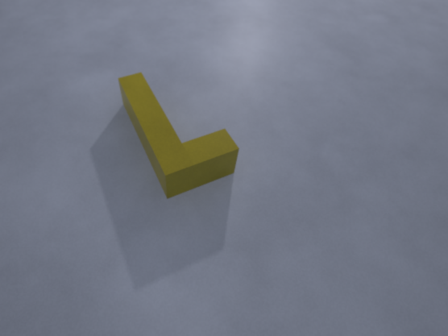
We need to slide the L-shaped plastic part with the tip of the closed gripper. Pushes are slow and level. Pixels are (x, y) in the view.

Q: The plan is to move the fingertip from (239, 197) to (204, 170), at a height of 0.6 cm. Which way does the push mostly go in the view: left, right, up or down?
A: left

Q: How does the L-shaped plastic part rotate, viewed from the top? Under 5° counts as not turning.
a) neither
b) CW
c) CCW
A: a
